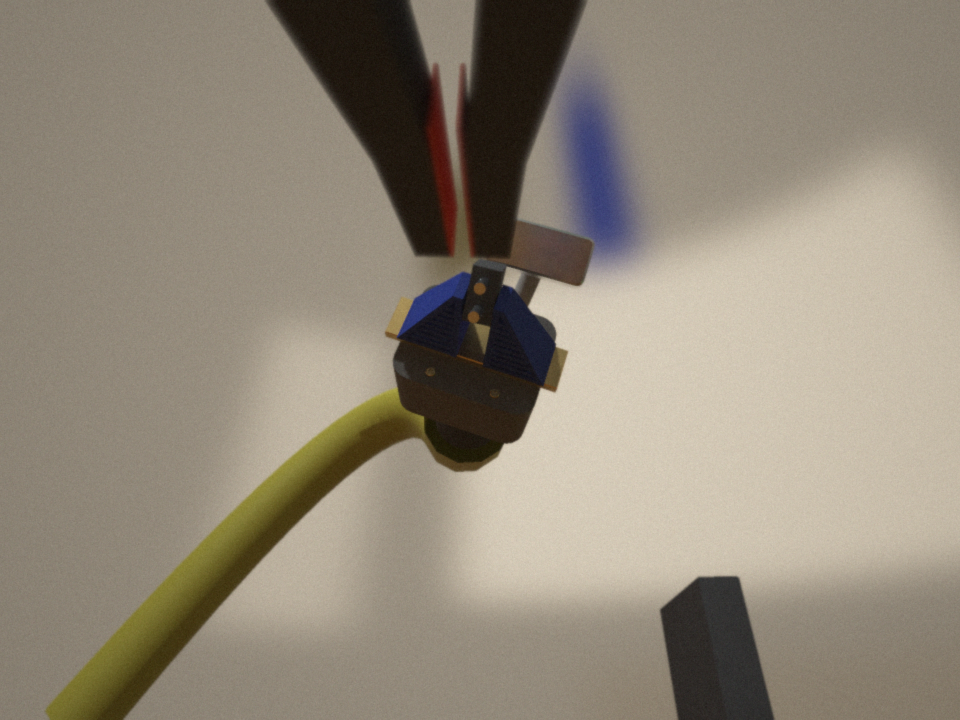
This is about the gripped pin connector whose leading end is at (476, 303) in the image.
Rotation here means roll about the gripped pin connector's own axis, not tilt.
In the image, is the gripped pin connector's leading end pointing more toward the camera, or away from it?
Toward

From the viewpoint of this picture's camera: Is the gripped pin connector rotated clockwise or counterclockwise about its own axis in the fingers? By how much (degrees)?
Counterclockwise, 4.1 degrees

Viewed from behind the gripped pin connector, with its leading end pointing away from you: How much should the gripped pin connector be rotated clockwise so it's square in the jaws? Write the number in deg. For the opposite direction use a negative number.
-4.1

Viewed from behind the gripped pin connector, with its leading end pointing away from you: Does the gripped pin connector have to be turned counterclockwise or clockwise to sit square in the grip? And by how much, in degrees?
Counterclockwise, 4.1 degrees
